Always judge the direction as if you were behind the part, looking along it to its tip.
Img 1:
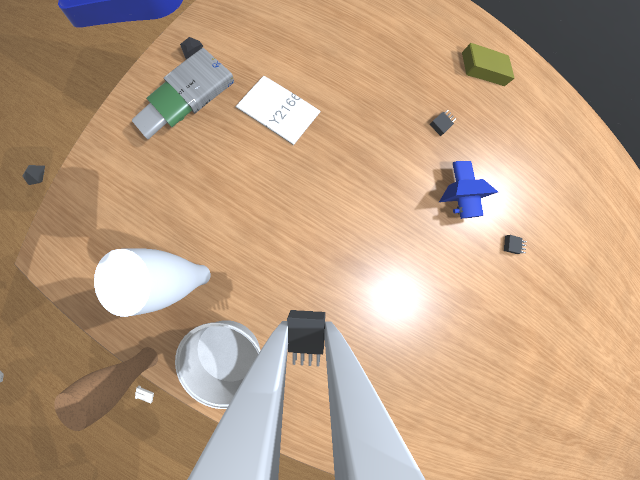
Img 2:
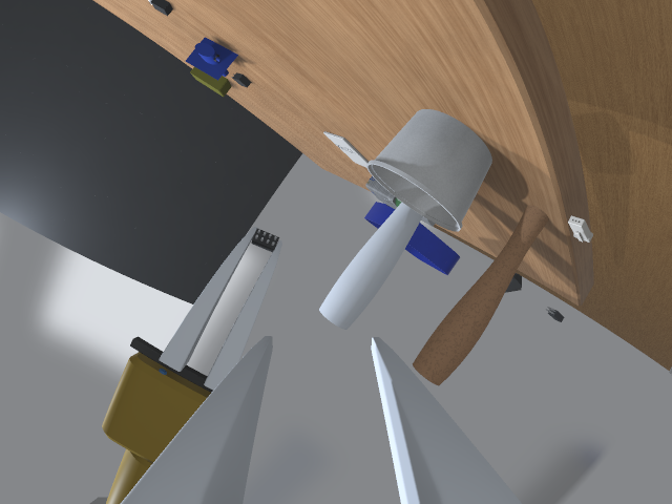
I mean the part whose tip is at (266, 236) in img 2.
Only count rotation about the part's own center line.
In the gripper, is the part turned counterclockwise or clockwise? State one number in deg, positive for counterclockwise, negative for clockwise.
-7
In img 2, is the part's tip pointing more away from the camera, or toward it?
Toward
